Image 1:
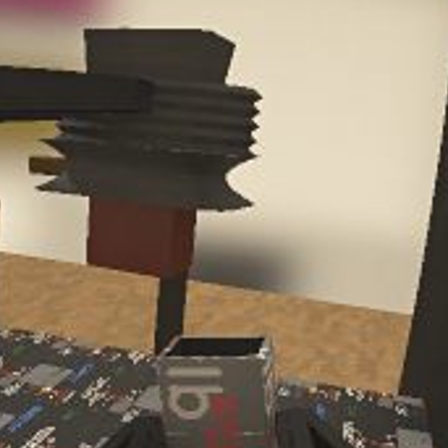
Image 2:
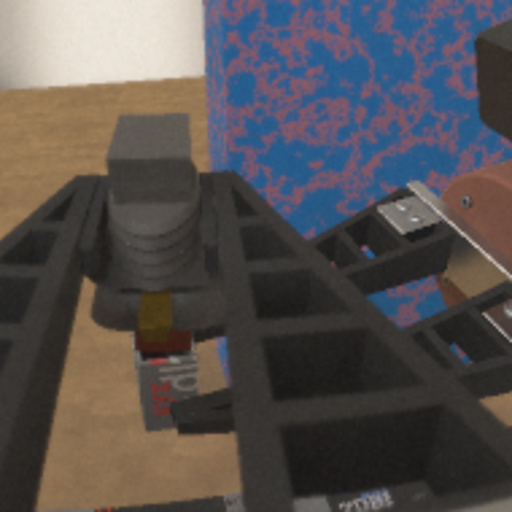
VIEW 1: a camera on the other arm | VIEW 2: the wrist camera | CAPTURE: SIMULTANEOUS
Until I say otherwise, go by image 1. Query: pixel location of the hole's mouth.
(216, 346)

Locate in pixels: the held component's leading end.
(139, 267)

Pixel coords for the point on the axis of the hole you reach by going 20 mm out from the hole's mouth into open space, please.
(208, 247)

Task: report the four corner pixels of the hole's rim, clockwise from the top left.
(179, 338), (265, 337), (257, 355), (163, 356)

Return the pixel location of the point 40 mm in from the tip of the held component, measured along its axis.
(157, 64)

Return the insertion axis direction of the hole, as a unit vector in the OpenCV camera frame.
[0.05, 0.97, 0.23]

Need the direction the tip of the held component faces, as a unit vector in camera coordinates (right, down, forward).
[-0.11, 0.96, 0.26]

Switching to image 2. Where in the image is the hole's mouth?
(161, 331)

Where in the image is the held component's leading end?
(164, 327)

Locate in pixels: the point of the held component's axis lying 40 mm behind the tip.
(153, 162)

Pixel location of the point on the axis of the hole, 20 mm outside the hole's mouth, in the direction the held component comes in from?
(156, 274)

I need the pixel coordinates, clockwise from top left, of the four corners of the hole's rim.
(133, 310), (179, 304), (191, 354), (141, 360)

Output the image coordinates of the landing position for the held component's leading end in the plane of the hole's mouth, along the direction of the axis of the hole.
(168, 374)

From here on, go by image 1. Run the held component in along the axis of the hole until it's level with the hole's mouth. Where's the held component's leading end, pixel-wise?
(147, 346)

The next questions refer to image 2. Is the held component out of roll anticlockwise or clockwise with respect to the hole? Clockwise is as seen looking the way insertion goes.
Clockwise

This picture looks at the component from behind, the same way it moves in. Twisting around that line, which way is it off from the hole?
Clockwise.

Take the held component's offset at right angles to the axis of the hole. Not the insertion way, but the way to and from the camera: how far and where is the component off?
14.6 mm too close to the camera

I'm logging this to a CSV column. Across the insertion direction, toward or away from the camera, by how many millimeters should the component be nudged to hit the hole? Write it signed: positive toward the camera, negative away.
-14.6

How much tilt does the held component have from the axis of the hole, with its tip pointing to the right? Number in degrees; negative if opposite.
0

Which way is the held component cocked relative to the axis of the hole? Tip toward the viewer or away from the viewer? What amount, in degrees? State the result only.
Toward, 10°

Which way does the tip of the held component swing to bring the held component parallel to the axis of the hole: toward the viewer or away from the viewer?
Away
